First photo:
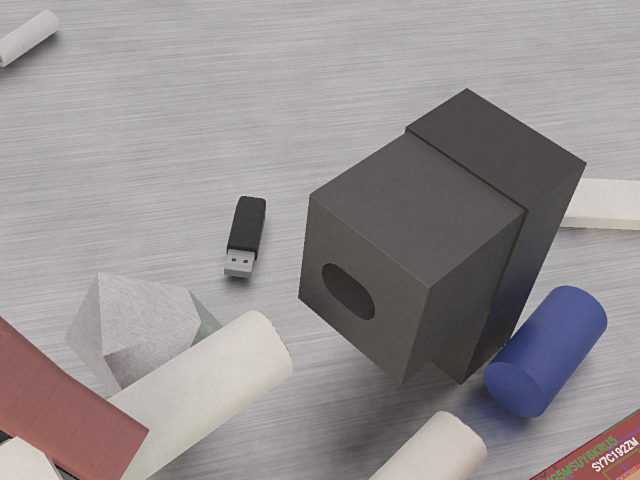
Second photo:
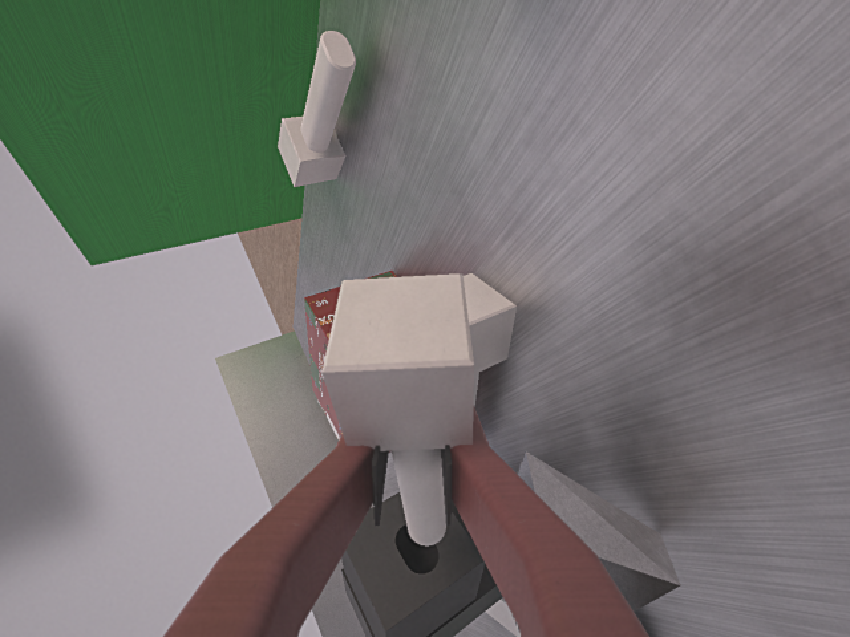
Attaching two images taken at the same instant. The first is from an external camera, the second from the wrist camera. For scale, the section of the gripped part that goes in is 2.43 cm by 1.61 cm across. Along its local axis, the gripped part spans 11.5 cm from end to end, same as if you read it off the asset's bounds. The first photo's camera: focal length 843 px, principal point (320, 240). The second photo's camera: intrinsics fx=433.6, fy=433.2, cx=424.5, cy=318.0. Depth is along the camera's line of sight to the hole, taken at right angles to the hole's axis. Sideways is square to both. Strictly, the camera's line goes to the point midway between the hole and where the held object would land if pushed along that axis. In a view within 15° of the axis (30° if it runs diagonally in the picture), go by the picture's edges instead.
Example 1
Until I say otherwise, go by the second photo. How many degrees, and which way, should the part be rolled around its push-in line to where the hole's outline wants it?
32.6° counterclockwise.
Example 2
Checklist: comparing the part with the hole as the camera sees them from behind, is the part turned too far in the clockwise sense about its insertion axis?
Yes
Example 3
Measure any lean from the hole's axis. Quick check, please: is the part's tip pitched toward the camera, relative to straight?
No
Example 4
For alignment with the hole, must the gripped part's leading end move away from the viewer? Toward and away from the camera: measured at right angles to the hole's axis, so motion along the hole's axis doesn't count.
Yes
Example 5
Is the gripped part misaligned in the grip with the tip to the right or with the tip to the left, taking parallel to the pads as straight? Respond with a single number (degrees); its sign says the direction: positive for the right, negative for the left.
+3.4
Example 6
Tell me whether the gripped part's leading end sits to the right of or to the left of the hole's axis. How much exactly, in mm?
Right, 4 mm
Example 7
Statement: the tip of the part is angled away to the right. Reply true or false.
true
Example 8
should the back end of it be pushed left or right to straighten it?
right
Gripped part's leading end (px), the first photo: (271, 342)
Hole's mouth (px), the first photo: (347, 291)
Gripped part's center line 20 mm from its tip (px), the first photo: (223, 374)
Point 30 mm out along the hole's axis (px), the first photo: (282, 340)
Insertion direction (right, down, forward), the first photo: [0.70, -0.48, 0.52]
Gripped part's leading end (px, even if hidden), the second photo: (427, 517)
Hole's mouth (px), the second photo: (416, 547)
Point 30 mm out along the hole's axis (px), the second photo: (418, 516)
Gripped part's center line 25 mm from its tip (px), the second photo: (423, 488)
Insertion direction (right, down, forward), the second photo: [-0.03, 0.78, 0.62]
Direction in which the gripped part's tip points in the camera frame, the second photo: [0.06, 0.74, 0.67]
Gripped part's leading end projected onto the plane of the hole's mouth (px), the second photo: (424, 550)
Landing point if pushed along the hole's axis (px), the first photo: (340, 290)
